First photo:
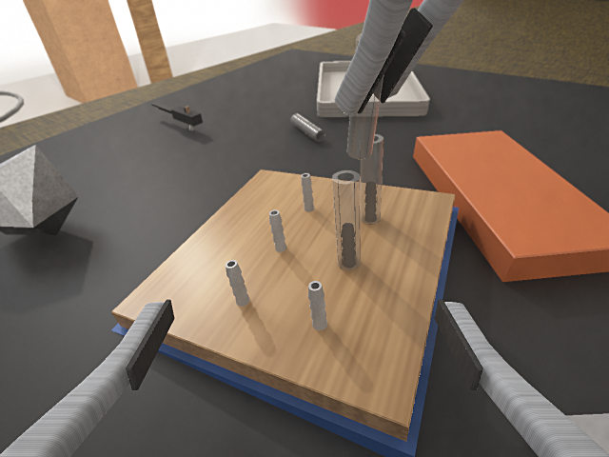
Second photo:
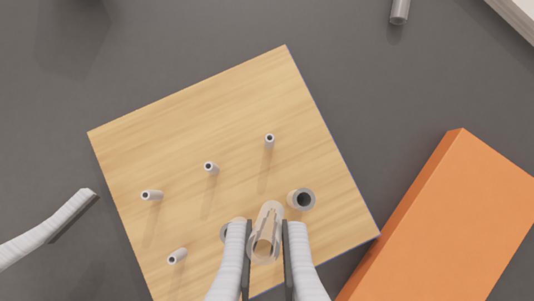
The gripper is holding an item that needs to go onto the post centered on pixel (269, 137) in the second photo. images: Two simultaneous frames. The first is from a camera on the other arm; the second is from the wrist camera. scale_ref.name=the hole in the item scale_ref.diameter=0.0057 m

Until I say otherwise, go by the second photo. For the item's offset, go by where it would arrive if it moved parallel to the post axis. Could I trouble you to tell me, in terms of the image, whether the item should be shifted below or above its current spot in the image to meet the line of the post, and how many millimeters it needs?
Above, 33.0 mm

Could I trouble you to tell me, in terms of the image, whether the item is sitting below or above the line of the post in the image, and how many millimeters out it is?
Below, 33.0 mm

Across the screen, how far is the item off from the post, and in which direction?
0.9 mm to the right

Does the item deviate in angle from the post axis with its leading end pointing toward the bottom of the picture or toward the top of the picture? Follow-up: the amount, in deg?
up, 12°

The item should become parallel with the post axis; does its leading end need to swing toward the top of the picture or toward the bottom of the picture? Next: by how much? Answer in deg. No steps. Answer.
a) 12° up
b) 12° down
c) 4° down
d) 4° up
b

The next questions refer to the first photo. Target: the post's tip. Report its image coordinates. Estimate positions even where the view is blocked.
(305, 175)

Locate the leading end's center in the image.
(359, 151)

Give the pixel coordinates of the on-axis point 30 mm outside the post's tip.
(298, 111)

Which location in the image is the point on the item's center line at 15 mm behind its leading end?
(363, 115)

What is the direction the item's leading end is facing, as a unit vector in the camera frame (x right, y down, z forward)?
[0.02, 0.64, 0.77]

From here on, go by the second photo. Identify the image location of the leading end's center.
(272, 211)

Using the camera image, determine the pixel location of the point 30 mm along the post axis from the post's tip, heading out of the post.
(270, 123)

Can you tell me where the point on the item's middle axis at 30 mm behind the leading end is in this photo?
(265, 237)

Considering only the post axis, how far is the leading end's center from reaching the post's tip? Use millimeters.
21.1 mm

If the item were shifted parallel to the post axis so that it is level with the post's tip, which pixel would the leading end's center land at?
(271, 209)

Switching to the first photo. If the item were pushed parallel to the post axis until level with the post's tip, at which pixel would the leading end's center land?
(359, 199)
